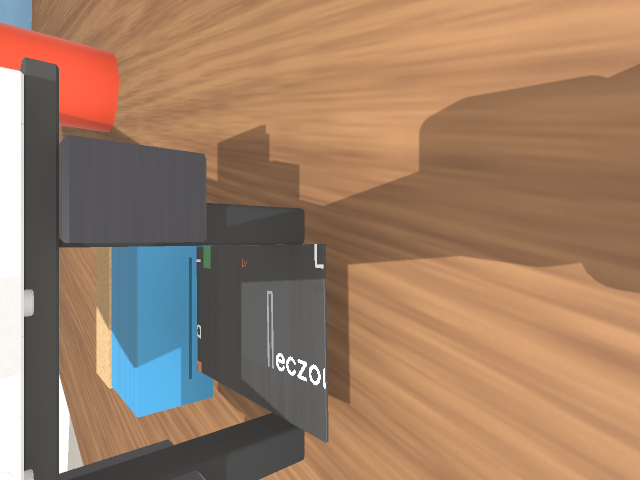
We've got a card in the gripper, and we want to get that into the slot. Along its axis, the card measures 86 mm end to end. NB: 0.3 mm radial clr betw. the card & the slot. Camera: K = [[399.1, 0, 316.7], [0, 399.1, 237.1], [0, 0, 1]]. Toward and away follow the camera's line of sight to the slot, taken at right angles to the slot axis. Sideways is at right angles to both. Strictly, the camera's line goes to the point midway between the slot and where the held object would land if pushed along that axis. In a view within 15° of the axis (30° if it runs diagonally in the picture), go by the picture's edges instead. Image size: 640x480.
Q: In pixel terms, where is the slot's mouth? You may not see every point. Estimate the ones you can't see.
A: (190, 318)
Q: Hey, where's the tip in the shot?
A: (197, 308)
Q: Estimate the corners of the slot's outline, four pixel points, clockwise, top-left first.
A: (189, 259), (192, 259), (192, 376), (189, 377)
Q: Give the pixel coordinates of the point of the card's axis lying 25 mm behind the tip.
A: (223, 315)
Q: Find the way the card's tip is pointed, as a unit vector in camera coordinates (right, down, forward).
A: [-0.64, 0.03, 0.77]
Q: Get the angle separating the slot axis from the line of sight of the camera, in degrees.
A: 24
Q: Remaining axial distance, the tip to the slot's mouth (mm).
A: 6 mm
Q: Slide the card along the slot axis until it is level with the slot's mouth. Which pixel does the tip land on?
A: (192, 306)
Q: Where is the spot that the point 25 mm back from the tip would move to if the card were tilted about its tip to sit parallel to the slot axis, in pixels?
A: (223, 316)
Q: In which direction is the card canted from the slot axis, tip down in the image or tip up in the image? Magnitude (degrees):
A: 1° down
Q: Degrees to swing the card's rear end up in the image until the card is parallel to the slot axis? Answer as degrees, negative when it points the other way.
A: -1
